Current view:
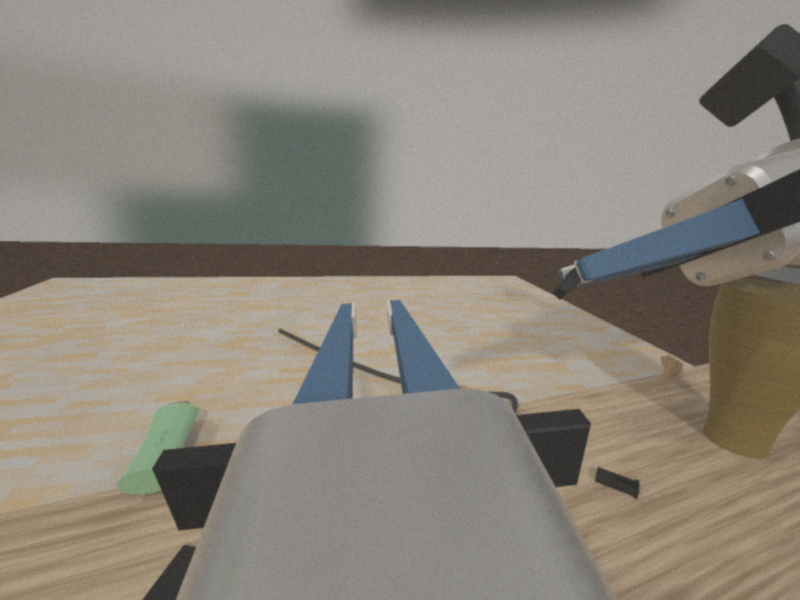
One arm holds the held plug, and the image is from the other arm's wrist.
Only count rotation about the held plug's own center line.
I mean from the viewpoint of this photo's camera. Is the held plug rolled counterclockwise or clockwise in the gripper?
counterclockwise
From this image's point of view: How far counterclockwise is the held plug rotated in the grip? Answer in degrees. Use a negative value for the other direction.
+18
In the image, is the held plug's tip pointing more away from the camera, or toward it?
toward
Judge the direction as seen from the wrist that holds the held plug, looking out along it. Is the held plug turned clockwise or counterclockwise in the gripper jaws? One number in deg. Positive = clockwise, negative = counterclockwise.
+18
